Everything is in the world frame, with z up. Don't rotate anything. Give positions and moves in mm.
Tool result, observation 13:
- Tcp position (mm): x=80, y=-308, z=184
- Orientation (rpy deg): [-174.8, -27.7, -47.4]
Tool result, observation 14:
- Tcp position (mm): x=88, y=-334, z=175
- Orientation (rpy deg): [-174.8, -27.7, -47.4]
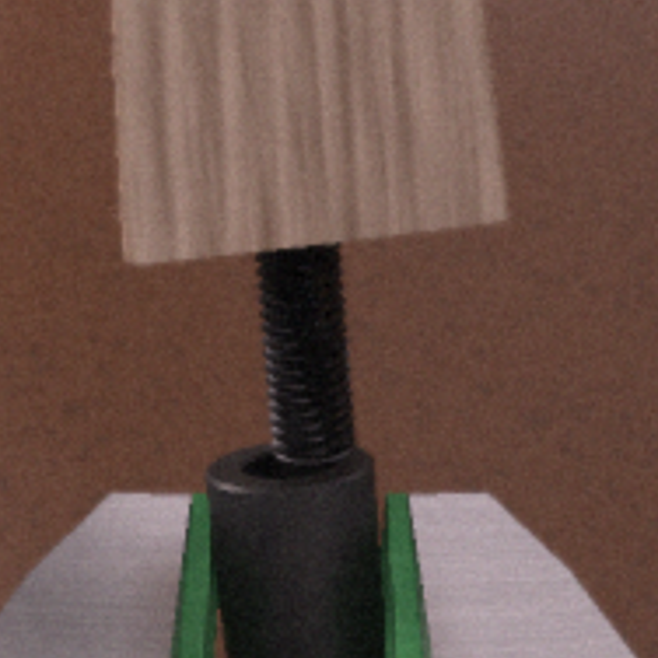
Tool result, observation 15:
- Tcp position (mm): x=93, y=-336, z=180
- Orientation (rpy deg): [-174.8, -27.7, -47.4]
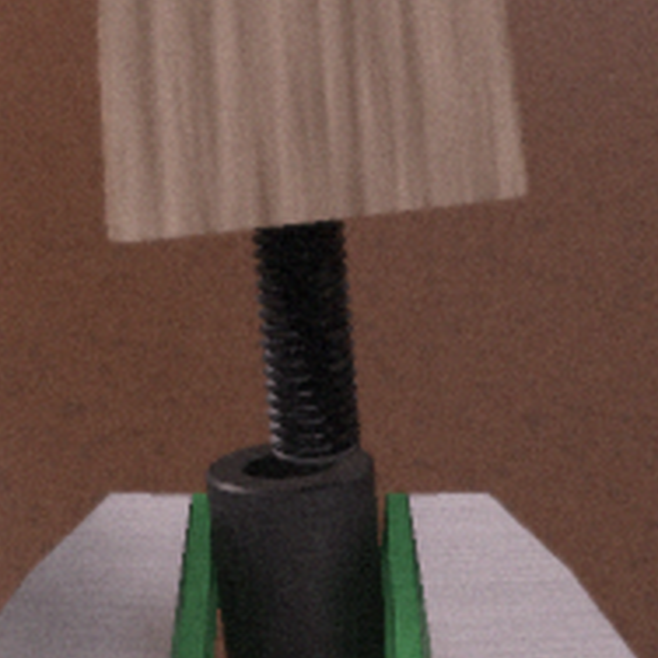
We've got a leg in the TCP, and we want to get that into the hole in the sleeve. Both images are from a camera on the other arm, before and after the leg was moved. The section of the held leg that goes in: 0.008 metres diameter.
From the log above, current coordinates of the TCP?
x=93, y=-336, z=180

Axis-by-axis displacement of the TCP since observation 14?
x=5, y=-2, z=5

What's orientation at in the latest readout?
[-174.8, -27.7, -47.4]
